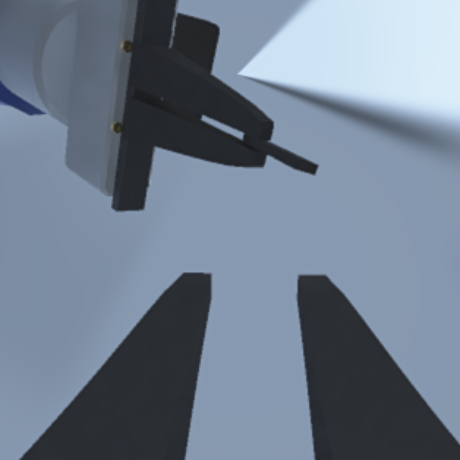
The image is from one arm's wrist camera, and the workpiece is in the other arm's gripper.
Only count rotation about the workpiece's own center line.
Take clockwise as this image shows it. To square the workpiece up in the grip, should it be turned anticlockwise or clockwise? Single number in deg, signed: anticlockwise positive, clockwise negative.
+7.4

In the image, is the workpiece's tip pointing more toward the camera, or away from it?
toward
